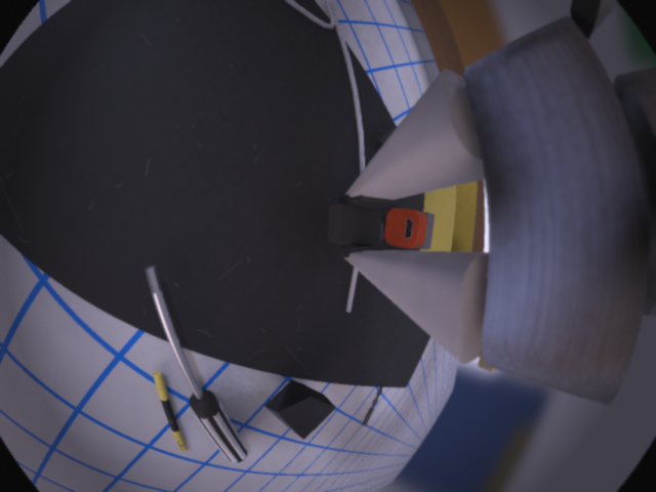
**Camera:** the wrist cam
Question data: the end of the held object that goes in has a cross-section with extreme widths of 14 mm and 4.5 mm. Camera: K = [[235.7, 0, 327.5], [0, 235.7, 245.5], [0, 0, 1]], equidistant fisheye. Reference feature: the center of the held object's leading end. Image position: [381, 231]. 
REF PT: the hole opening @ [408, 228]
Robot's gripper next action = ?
Tilt the held object's back end 3° toward the bottom of the picture, pivoting on its tip. Twist it 9° clockwise, as seen from its back end. Move the held object 4.2 mm toward the top of the picture and 4.3 mm to the near side. Then slide it straight in.
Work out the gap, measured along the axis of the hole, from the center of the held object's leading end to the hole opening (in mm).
32.7 mm
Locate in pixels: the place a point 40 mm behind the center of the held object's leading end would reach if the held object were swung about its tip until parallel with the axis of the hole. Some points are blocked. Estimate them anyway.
[340, 228]
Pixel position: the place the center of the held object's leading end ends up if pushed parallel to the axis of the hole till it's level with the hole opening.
[403, 233]
